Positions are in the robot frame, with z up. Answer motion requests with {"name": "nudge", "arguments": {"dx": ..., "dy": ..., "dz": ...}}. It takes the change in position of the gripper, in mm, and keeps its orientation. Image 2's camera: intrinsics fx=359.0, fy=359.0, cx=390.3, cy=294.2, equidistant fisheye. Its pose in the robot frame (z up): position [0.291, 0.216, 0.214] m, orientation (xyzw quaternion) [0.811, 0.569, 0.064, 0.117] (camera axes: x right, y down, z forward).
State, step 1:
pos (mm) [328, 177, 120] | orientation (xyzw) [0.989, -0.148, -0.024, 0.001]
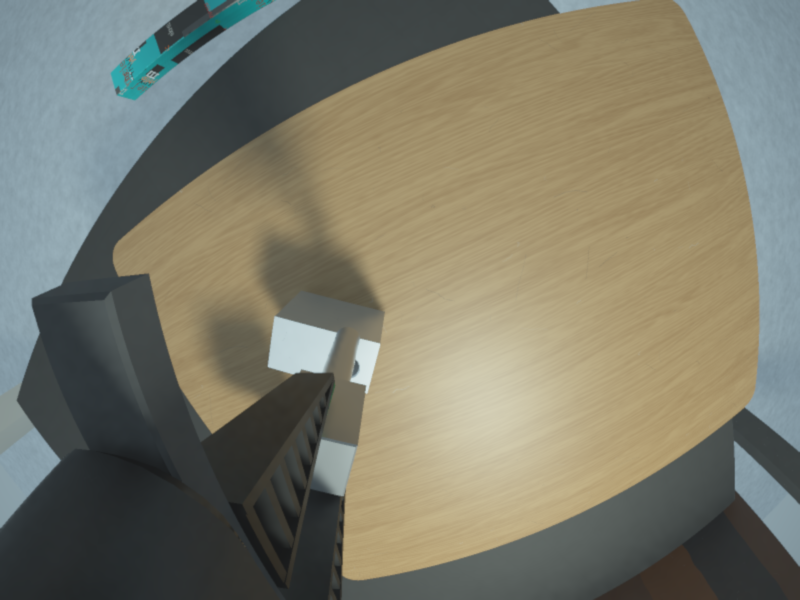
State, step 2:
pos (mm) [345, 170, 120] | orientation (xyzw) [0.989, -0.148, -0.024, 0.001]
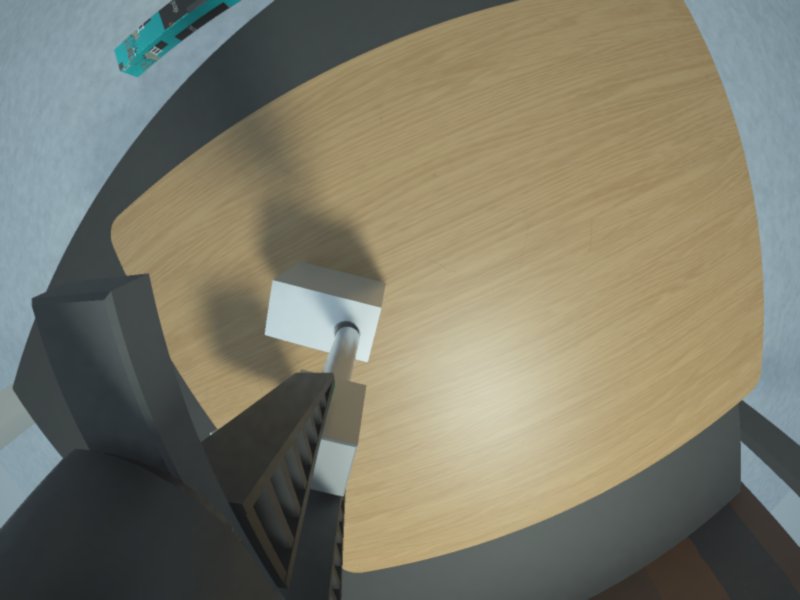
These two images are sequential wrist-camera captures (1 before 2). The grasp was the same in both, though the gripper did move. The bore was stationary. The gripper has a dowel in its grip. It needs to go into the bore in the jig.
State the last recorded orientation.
[0.989, -0.148, -0.024, 0.001]
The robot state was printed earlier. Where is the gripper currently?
[345, 170, 120]
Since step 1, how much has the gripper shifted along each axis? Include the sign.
[17, -7, 0]
